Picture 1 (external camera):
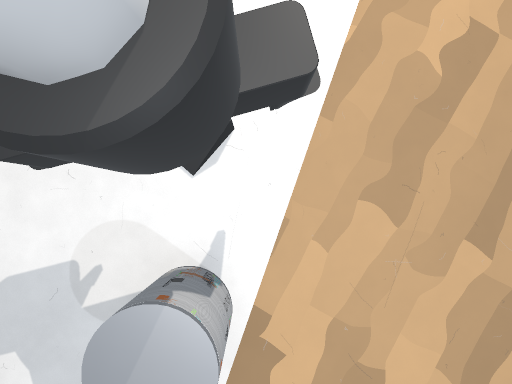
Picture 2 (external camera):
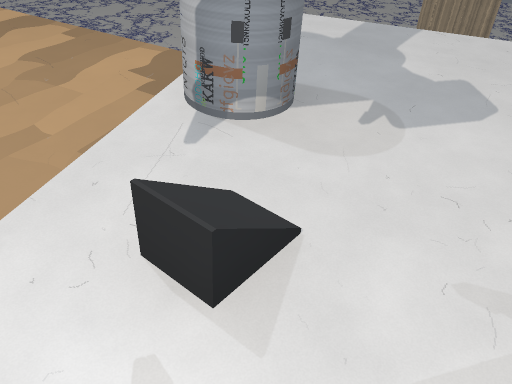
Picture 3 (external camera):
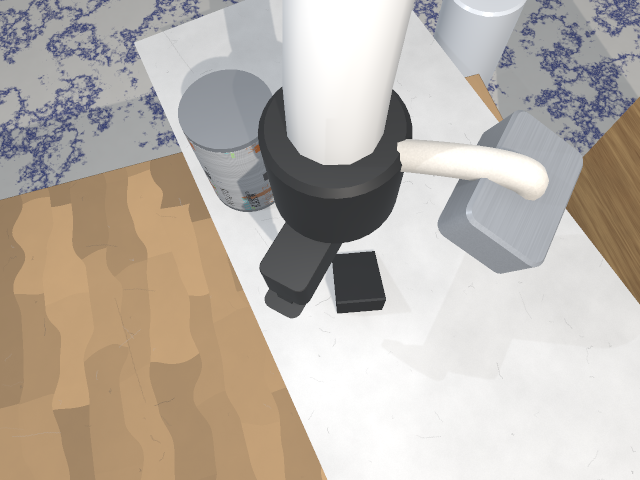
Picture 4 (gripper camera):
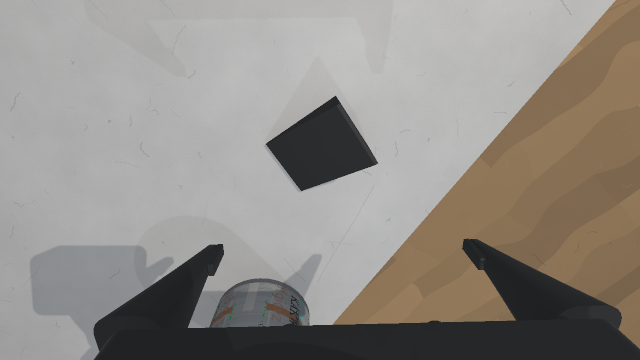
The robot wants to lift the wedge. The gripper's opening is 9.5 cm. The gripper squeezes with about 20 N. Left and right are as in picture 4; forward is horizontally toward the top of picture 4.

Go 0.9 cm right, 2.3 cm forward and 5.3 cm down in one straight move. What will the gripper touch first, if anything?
Nothing
